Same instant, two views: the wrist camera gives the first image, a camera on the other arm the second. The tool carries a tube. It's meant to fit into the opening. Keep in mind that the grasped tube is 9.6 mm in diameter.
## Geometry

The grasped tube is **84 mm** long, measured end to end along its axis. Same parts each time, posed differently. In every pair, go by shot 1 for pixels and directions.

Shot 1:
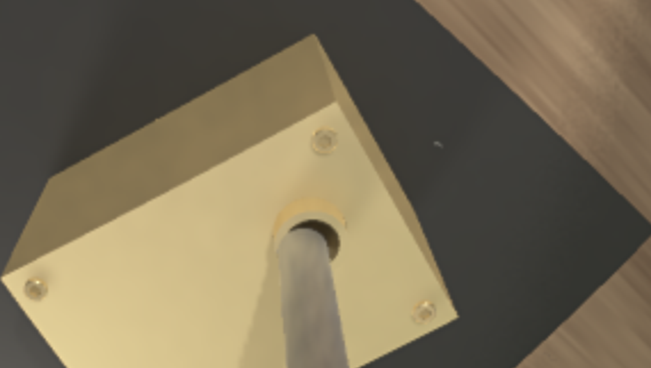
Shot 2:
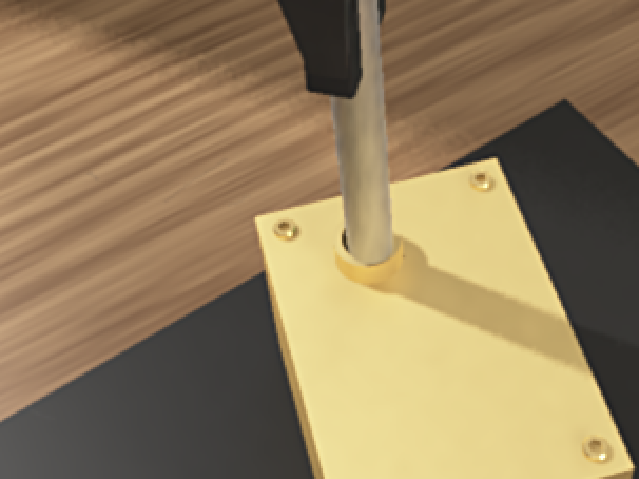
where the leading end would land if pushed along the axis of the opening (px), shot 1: (302,250)

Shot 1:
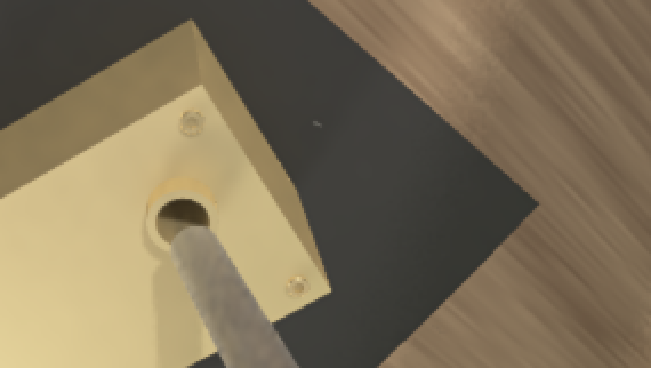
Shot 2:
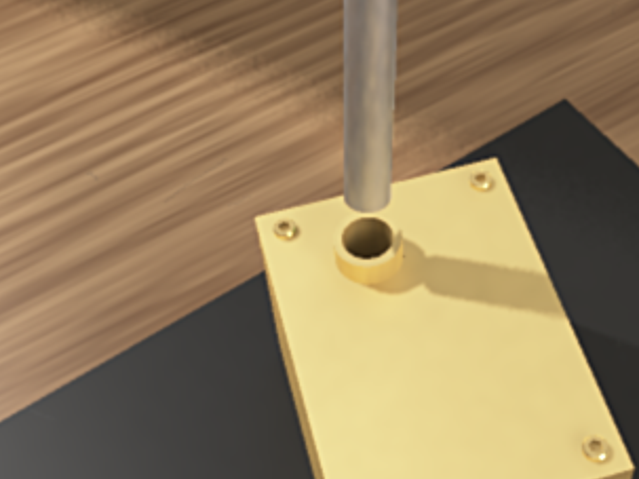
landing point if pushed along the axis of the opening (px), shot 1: (192,222)

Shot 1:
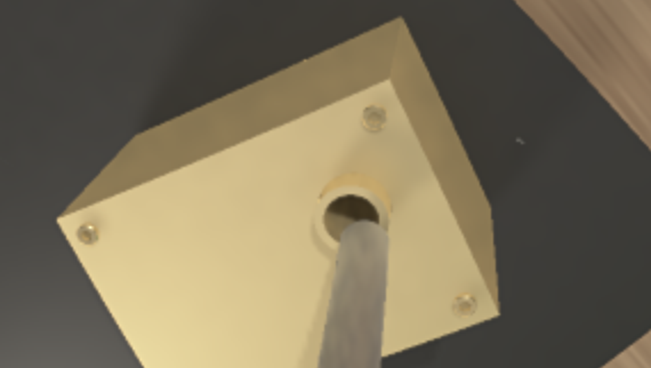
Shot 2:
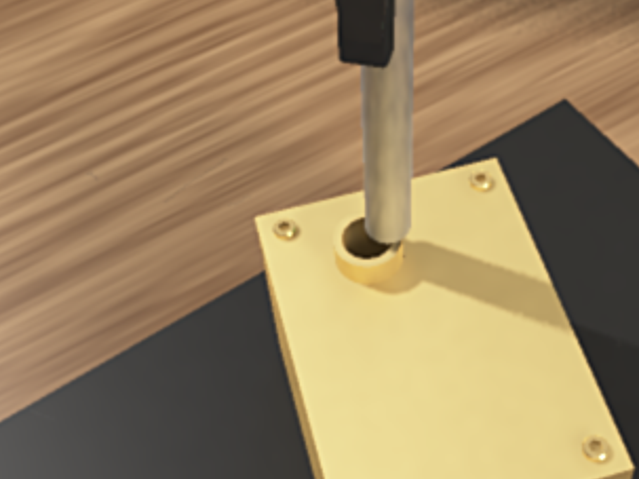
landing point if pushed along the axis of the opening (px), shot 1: (365,239)
